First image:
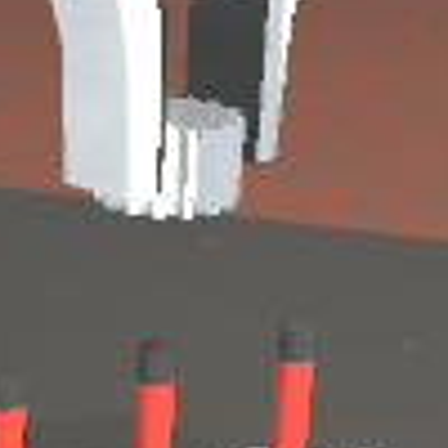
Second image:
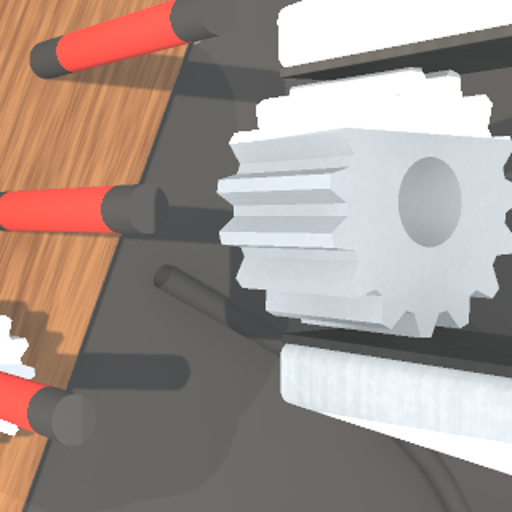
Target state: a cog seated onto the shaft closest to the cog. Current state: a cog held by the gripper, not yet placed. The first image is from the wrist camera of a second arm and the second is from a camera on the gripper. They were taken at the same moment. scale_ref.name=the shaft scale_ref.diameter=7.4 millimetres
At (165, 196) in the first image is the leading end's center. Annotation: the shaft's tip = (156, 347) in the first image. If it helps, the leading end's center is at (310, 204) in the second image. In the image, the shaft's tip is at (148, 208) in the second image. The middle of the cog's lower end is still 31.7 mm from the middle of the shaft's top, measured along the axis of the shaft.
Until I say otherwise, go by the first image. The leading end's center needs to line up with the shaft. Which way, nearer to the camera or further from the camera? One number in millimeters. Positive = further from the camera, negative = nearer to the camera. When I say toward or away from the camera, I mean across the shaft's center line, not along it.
0.5

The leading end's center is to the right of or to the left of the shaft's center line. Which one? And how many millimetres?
0.3 mm right

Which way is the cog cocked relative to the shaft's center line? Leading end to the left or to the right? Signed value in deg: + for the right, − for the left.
0

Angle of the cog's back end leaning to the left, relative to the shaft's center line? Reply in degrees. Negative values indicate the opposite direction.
0
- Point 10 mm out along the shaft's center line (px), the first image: (159, 300)
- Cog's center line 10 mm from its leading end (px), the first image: (168, 145)
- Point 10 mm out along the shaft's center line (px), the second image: (193, 207)
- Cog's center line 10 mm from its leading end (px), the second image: (381, 203)
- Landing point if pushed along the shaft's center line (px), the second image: (145, 207)
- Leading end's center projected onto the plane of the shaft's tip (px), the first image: (158, 348)
